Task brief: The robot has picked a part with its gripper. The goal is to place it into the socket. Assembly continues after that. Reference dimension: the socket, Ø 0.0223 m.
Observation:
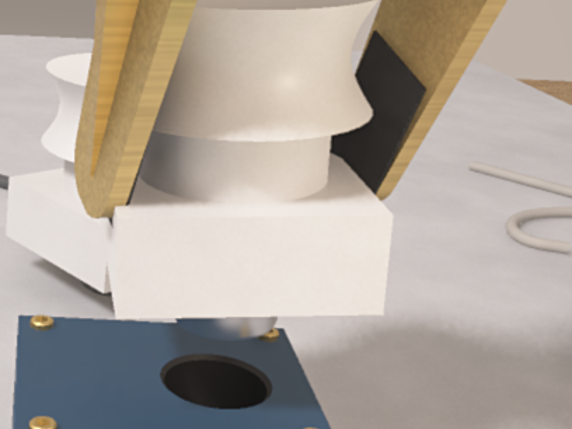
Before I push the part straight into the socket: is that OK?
Not yet. Swing the part's tail end 4° right, pivoting on its tip. Then guide it straight in.
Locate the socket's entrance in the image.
[216, 380]
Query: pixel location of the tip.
[224, 318]
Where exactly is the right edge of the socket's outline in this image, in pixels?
[267, 388]
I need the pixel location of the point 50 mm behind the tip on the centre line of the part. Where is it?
[236, 85]
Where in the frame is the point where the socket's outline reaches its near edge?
[212, 405]
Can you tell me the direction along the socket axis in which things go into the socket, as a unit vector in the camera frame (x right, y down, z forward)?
[-0.08, 0.94, 0.34]
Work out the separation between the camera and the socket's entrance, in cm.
23.9 cm
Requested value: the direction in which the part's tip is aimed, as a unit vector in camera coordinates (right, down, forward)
[-0.01, 0.94, 0.33]
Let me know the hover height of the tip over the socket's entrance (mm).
15 mm
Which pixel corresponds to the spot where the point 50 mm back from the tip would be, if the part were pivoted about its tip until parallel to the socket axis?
[255, 87]
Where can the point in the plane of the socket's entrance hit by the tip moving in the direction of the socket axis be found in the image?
[216, 380]
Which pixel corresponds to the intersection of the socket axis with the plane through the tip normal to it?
[224, 318]
